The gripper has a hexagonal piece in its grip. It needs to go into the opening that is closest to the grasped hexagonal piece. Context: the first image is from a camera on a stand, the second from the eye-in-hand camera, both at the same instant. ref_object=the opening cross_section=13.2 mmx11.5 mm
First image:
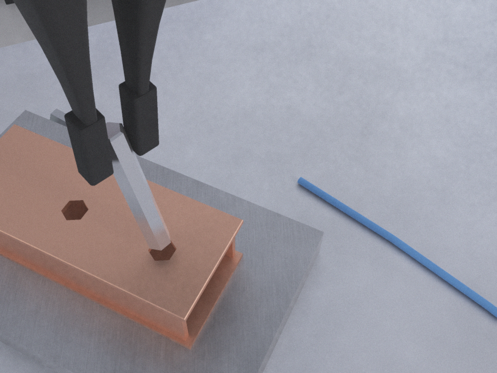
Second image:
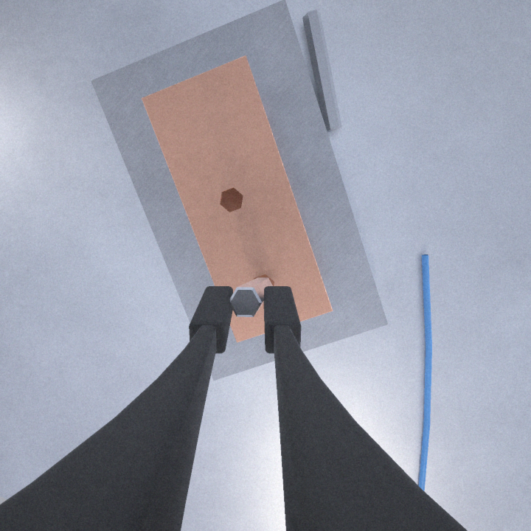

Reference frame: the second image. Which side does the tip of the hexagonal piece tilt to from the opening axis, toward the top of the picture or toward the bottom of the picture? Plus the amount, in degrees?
10 degrees down

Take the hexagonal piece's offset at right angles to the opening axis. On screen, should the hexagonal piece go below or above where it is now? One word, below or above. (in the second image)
below

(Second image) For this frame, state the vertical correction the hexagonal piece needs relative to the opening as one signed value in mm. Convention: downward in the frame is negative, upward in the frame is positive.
-1 mm

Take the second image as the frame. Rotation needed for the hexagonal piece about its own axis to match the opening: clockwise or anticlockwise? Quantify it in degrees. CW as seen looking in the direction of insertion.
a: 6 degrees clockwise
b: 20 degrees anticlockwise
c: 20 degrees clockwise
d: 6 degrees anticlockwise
b

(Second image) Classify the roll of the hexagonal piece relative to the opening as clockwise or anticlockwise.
clockwise

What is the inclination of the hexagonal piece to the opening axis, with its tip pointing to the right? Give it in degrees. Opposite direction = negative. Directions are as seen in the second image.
4
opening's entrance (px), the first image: (162, 249)
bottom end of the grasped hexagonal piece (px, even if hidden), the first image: (160, 241)
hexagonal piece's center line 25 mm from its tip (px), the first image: (144, 207)
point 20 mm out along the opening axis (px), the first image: (157, 226)
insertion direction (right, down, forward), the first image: [-0.02, 0.59, 0.81]
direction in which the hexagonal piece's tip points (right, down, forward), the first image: [0.14, 0.65, 0.75]
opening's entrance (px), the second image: (263, 285)
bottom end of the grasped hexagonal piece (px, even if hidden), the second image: (263, 286)
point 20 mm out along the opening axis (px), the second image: (262, 295)
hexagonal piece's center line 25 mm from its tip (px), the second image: (258, 290)
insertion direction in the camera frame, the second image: [0.03, -0.17, 0.99]
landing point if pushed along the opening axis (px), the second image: (263, 284)
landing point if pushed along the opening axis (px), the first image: (161, 248)
